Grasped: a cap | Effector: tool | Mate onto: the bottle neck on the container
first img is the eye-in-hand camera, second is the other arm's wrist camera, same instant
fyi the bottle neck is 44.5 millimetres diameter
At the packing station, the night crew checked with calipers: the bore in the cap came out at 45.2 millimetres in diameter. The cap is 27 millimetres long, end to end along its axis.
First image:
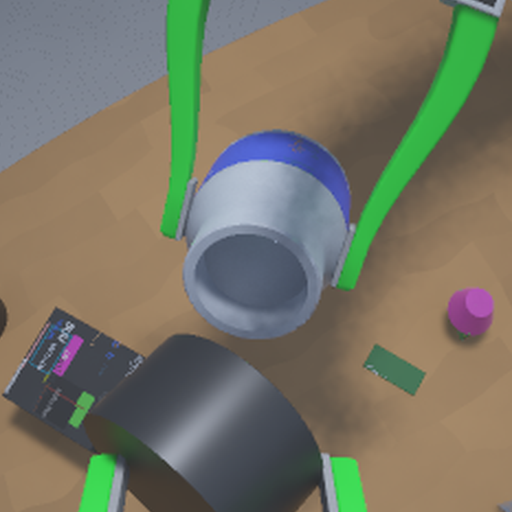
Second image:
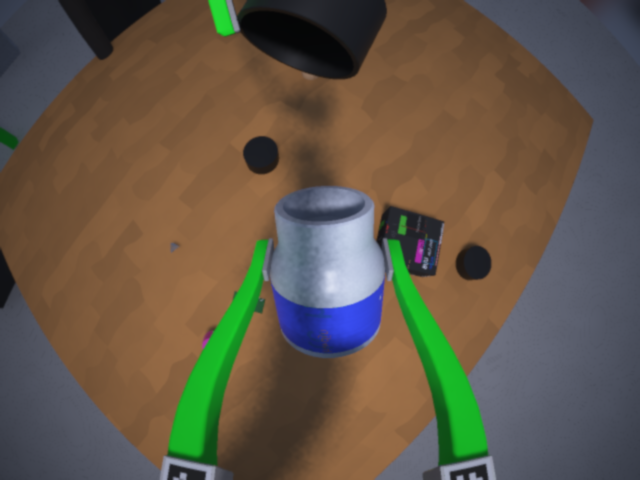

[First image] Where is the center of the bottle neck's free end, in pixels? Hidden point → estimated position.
(250, 284)

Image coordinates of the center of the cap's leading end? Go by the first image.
(240, 414)

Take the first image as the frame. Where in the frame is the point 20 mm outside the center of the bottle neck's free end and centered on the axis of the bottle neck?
(239, 319)

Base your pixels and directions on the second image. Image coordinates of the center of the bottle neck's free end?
(323, 202)

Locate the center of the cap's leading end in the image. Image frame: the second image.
(296, 46)

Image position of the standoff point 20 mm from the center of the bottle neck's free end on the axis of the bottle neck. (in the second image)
(321, 159)

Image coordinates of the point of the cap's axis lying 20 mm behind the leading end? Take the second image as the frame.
(319, 7)

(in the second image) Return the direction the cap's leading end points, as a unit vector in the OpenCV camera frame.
[-0.41, 0.90, 0.14]

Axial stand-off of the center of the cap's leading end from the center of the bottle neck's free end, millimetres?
67 mm

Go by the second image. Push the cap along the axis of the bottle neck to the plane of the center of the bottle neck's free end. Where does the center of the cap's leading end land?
(307, 210)

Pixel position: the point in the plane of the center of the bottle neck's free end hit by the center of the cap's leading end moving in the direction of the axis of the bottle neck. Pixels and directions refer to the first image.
(276, 272)

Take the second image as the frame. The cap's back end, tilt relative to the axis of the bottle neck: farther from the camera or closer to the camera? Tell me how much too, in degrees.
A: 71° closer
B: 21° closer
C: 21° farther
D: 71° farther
C

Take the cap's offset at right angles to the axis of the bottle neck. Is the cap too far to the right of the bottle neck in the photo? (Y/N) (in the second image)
N

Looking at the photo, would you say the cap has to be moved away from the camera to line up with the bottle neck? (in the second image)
Yes

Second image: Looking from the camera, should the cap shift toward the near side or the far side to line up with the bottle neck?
Far side

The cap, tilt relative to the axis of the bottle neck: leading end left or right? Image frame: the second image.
Left

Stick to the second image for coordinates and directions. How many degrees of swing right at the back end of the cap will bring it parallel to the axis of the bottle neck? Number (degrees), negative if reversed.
-28
